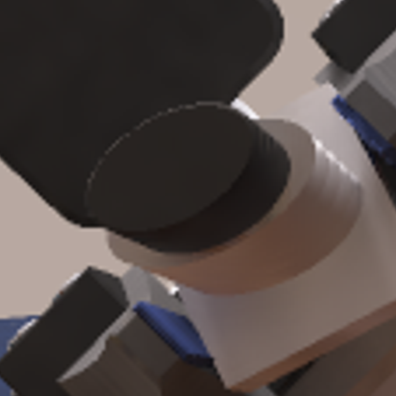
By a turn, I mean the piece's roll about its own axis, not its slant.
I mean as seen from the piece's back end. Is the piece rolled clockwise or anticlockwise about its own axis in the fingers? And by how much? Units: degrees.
Anticlockwise, 18°
